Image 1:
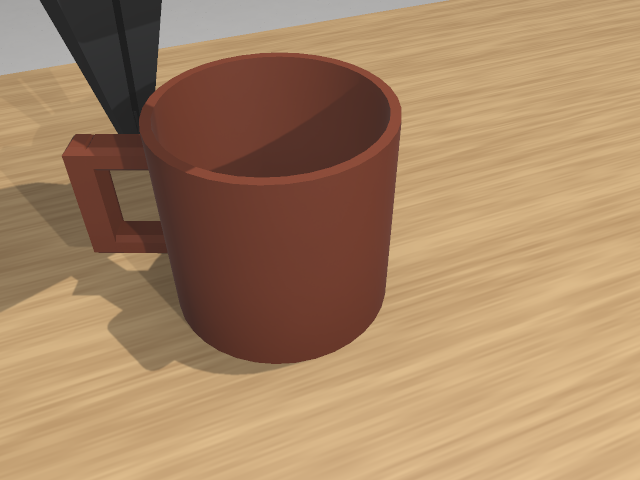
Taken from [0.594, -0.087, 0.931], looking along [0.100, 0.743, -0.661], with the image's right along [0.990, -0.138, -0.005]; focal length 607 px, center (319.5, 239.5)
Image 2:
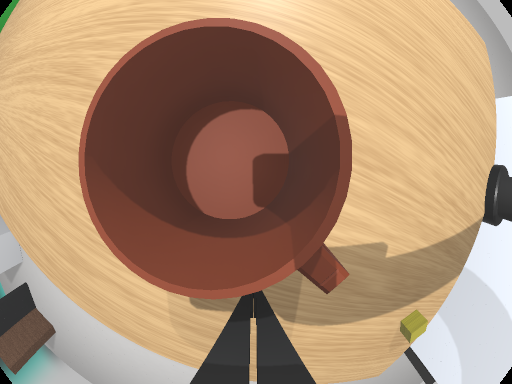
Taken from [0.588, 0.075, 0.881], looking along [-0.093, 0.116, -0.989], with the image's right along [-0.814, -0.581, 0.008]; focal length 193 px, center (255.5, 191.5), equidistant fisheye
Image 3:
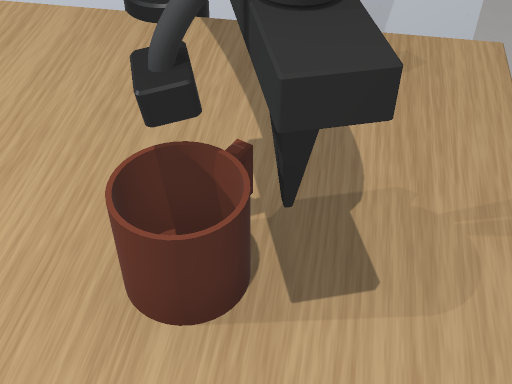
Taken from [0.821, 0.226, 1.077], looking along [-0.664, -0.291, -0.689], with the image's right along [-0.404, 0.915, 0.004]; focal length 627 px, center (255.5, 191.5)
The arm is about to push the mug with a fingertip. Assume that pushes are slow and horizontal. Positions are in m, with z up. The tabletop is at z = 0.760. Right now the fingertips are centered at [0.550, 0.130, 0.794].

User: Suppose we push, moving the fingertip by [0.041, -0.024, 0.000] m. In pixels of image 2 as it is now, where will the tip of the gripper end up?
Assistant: [211, 213]

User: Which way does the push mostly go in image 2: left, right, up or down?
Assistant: up

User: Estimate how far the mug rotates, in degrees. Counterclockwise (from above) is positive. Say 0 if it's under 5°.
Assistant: -15
